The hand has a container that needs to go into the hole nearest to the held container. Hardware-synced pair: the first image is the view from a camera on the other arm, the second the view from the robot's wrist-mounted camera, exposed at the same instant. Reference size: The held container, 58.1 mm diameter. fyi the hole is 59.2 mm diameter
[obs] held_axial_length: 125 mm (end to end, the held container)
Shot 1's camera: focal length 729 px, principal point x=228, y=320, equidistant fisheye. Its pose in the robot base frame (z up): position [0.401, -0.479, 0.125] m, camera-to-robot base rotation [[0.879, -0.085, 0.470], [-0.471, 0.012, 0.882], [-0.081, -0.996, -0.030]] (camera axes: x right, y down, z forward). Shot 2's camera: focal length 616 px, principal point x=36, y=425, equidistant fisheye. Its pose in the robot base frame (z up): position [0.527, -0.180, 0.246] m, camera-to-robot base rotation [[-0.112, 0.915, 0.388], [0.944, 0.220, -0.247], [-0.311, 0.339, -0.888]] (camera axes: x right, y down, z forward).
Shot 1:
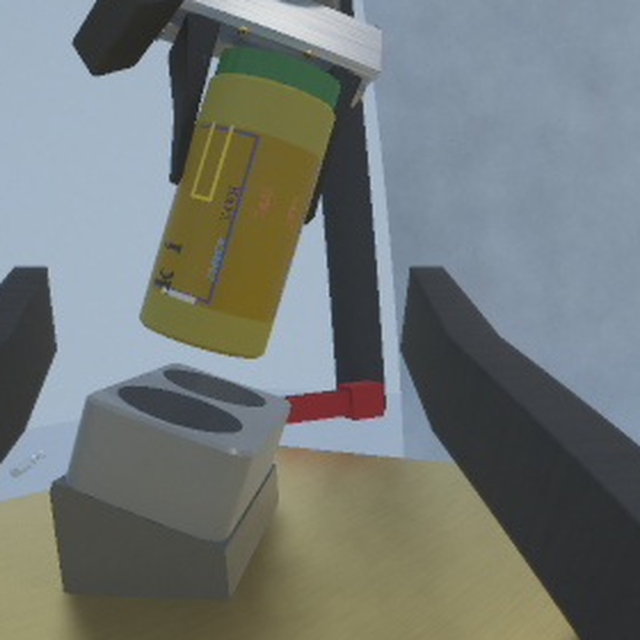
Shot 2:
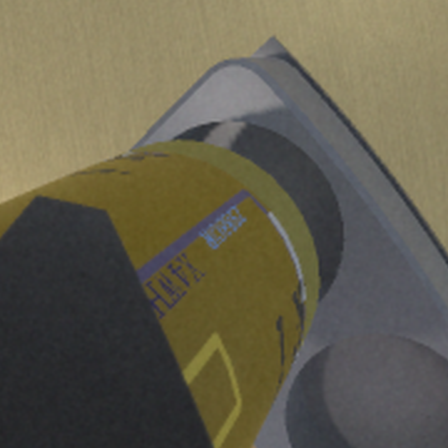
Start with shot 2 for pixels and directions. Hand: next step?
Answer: It's lined up and straight, so push it straight in.
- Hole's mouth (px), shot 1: x=180, y=408
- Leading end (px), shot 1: x=200, y=339
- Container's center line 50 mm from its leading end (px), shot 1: x=232, y=230
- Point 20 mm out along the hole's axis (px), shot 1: x=192, y=366
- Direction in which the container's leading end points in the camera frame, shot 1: [-0.29, 0.95, 0.10]
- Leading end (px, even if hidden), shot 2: x=192, y=268
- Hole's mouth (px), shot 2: x=234, y=230
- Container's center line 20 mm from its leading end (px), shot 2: x=157, y=300
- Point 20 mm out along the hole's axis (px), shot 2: x=211, y=252
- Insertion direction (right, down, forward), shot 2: [0.55, -0.52, 0.66]
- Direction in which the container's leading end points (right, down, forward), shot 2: [0.54, -0.52, 0.66]
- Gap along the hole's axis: 33.0 mm
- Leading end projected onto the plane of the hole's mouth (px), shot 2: x=234, y=229
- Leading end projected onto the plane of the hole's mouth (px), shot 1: x=180, y=408
